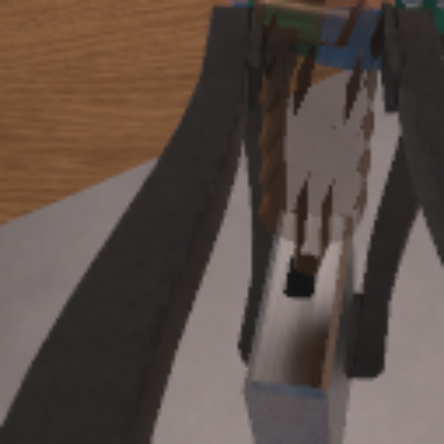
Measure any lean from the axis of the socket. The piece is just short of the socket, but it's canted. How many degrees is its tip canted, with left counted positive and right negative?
+5°

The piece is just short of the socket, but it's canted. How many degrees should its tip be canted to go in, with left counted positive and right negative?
-5°

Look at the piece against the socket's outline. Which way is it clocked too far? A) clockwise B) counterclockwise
A

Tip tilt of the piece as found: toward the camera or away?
As found, the tip is tilted 9° toward the camera.

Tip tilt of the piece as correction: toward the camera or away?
As correction, the tip should be tilted 9° away from the camera.

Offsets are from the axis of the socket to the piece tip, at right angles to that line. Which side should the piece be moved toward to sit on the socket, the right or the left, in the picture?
left

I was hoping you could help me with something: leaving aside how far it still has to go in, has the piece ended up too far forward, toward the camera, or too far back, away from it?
forward

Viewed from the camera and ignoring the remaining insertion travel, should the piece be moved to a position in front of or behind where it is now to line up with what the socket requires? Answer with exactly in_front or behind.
behind

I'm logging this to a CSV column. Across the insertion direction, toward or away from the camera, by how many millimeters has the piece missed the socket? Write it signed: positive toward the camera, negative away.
4

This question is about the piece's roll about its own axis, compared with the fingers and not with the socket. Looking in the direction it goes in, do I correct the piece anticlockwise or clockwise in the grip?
anticlockwise

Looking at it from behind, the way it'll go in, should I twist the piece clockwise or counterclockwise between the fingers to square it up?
counterclockwise
